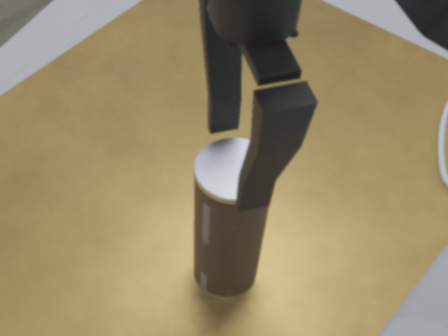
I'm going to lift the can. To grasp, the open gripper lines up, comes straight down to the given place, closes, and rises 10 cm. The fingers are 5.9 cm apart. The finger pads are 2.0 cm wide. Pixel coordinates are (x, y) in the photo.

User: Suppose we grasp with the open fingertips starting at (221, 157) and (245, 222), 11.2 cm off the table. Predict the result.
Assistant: It's held firmly, and lifts cleanly.
